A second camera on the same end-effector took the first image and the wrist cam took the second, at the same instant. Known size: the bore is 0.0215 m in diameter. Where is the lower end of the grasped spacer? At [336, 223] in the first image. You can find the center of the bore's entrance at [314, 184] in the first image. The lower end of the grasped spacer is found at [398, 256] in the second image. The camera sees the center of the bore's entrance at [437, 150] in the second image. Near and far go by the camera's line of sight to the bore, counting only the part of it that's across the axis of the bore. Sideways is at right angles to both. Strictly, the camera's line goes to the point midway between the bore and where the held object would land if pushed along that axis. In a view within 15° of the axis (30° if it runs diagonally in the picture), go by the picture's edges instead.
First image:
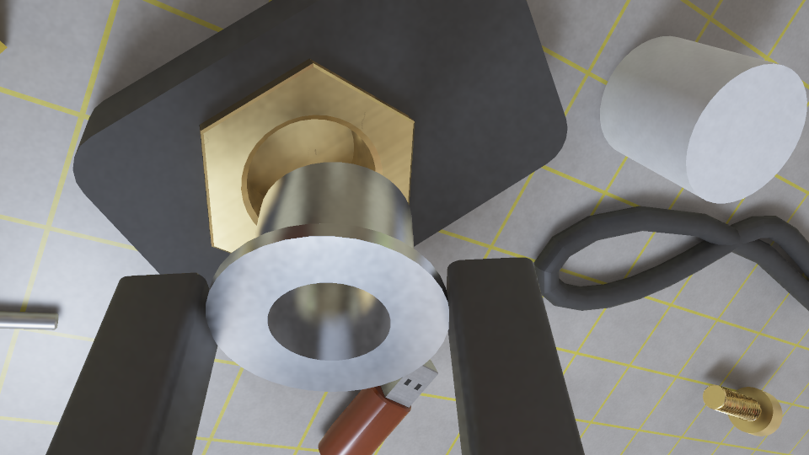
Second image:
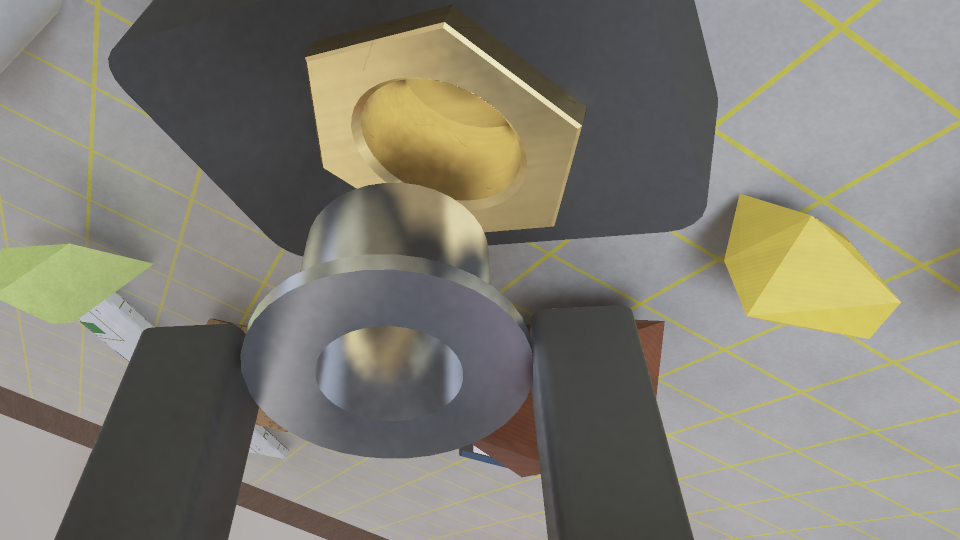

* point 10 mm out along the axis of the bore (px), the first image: [327, 210]
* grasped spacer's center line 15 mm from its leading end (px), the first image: [330, 304]
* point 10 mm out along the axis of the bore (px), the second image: [414, 209]
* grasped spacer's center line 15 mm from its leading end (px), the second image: [391, 353]
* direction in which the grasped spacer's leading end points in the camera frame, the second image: [-0.04, -0.67, 0.74]
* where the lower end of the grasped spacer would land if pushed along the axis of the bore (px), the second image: [438, 156]
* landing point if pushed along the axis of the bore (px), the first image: [313, 178]
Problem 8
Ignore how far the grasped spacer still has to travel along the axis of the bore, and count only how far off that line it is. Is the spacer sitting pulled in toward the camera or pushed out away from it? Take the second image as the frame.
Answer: Pushed out away from the camera, 1 mm.
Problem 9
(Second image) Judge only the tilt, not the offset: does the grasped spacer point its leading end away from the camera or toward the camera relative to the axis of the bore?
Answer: away
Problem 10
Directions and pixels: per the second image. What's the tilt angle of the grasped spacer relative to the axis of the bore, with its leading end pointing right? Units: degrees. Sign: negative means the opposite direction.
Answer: -11
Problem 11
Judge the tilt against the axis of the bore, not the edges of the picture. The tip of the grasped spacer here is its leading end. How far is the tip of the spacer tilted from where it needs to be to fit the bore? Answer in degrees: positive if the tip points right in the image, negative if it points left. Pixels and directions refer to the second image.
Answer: -11°
